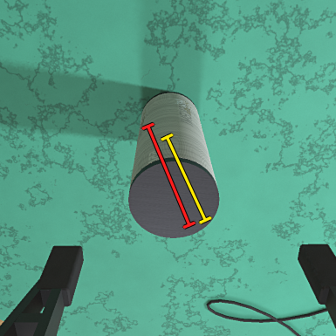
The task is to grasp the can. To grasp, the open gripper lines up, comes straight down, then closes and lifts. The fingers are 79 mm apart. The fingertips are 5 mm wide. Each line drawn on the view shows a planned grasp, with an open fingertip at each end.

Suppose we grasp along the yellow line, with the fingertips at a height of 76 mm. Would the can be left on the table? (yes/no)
yes
